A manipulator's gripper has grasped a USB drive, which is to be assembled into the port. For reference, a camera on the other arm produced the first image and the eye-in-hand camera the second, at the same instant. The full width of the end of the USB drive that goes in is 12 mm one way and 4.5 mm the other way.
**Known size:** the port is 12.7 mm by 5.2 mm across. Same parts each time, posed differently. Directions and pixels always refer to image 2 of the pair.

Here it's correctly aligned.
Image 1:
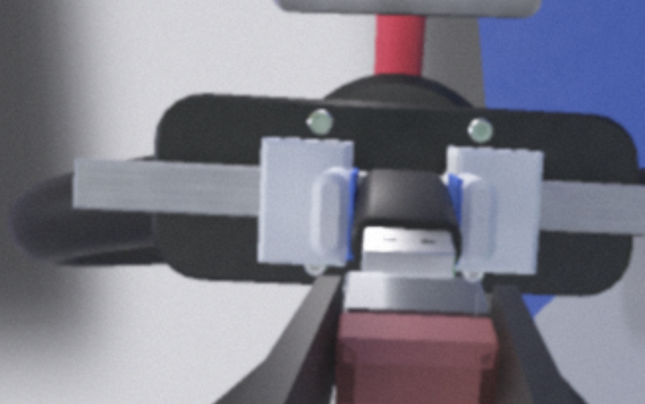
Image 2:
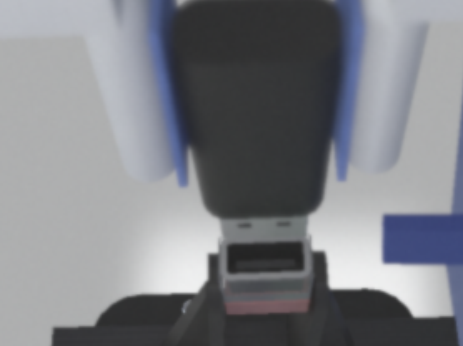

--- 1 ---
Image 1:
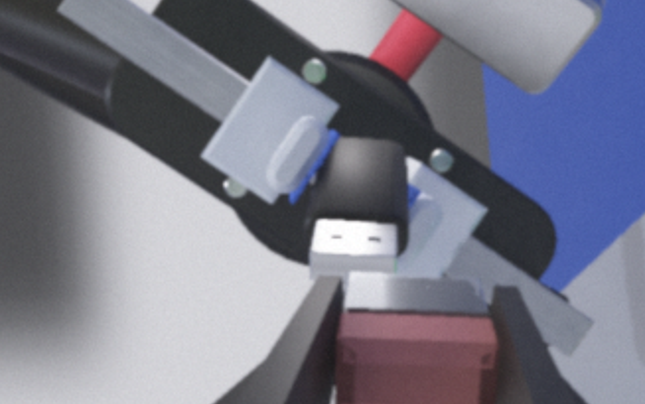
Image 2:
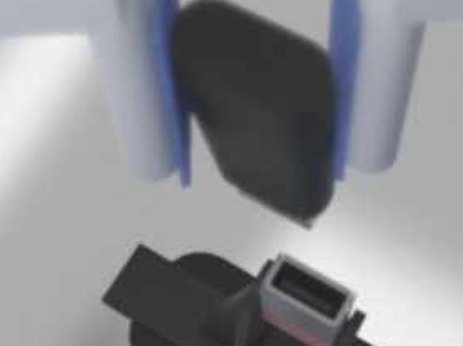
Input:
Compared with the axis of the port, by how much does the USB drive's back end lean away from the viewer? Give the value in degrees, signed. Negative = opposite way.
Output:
-7
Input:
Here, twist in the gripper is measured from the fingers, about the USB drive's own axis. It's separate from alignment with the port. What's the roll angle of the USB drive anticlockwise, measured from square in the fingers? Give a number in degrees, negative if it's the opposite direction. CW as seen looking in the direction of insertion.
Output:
-31
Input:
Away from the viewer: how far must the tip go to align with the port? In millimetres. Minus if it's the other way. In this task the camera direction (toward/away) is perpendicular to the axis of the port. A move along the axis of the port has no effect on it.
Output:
-6.0
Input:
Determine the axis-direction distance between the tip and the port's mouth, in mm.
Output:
26.5 mm

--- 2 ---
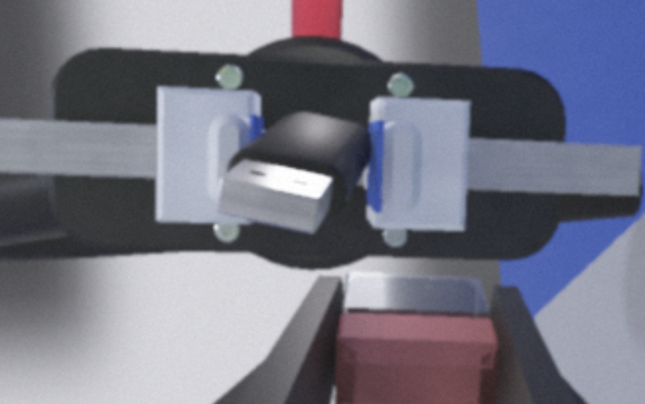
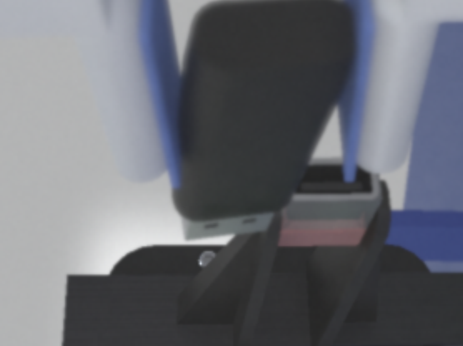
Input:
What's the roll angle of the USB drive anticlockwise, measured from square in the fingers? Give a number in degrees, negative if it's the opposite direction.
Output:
9
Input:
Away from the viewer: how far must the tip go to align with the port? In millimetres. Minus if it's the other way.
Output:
13.1
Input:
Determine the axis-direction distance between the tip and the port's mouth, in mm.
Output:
7.6 mm

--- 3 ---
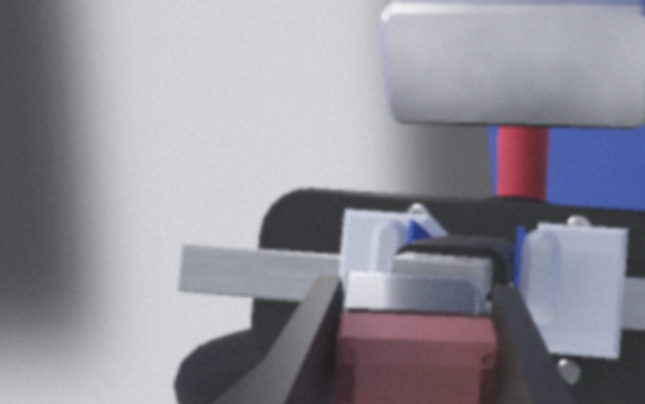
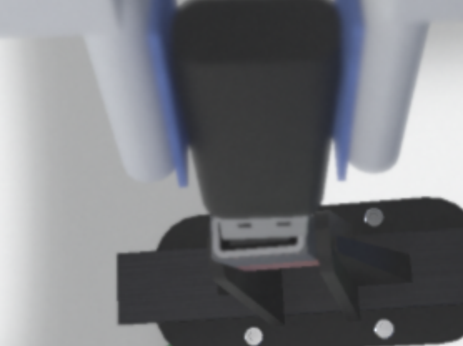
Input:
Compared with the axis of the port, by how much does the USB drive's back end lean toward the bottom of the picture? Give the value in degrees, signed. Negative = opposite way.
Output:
-12
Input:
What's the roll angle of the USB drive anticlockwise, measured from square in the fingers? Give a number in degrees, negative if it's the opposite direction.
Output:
0
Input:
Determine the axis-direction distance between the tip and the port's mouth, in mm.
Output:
11.3 mm
